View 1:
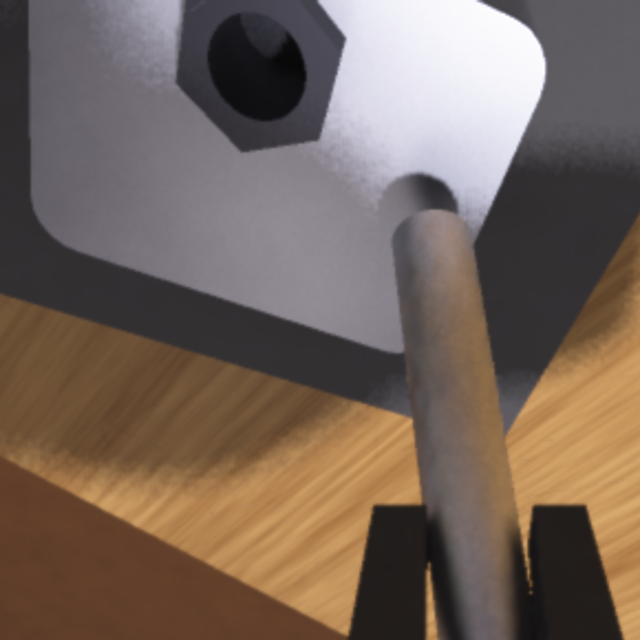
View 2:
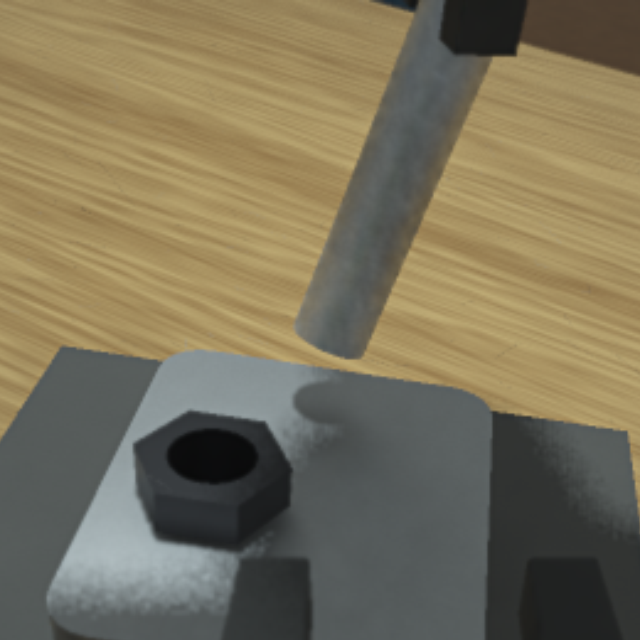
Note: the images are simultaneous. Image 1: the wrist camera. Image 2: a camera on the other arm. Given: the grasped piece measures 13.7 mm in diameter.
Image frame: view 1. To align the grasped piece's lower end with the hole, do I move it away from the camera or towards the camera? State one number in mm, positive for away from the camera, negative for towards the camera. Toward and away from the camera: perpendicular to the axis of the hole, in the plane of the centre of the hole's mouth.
-16.8
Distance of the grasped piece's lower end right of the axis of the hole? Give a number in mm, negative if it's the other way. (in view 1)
31.7
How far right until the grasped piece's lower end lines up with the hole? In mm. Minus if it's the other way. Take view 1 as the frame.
-31.7
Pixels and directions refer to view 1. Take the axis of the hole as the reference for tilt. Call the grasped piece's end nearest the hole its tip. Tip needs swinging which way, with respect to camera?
Away from the camera.
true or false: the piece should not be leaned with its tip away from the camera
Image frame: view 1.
false
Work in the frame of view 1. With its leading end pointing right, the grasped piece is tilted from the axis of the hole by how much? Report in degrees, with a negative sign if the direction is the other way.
-12
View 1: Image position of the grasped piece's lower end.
(431, 240)
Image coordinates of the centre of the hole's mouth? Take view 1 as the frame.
(257, 69)
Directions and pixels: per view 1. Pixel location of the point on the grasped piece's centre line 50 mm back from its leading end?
(469, 507)
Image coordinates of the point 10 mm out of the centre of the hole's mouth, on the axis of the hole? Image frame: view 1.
(245, 93)
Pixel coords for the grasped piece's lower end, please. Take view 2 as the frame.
(328, 340)
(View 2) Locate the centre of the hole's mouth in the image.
(212, 455)
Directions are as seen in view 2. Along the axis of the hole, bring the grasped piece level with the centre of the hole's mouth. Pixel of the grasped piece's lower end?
(326, 359)
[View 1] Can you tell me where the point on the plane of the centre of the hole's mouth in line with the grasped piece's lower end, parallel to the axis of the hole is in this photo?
(431, 229)
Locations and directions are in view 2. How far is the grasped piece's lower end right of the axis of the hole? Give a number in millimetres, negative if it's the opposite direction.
18.7
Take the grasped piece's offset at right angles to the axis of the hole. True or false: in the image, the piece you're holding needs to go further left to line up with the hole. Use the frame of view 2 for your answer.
True
